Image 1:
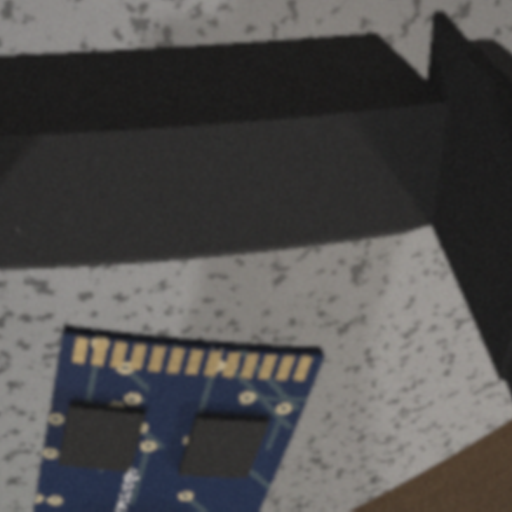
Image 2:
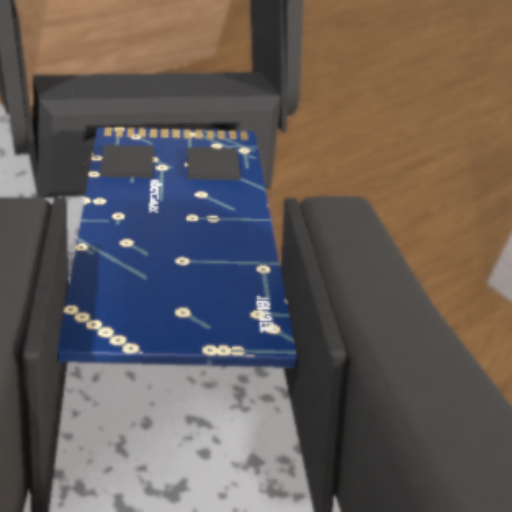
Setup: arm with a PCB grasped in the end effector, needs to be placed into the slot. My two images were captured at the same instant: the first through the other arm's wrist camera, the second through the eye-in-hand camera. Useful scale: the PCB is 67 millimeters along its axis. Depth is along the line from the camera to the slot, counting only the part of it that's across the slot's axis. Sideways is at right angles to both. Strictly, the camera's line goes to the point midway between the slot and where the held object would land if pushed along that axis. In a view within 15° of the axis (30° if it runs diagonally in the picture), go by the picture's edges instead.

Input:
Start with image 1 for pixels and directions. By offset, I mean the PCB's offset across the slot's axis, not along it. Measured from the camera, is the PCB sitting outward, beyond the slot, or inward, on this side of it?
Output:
Inward

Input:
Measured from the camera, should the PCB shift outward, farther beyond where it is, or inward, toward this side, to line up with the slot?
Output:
Outward

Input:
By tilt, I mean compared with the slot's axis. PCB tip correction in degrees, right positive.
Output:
-12.3

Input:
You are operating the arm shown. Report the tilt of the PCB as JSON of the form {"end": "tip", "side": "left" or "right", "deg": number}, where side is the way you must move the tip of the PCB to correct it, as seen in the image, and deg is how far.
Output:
{"end": "tip", "side": "left", "deg": 12.3}

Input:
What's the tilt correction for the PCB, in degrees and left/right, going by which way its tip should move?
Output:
12.3° left
